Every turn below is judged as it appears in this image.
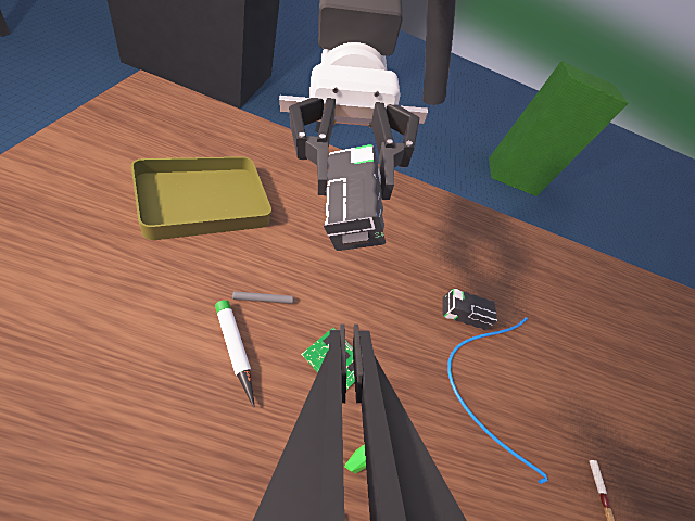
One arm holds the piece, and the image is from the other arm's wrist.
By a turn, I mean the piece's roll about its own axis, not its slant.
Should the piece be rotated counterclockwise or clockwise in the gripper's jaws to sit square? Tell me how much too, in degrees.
Clockwise, 19°

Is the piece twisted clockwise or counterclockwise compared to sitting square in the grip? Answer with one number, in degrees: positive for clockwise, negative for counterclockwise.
-19
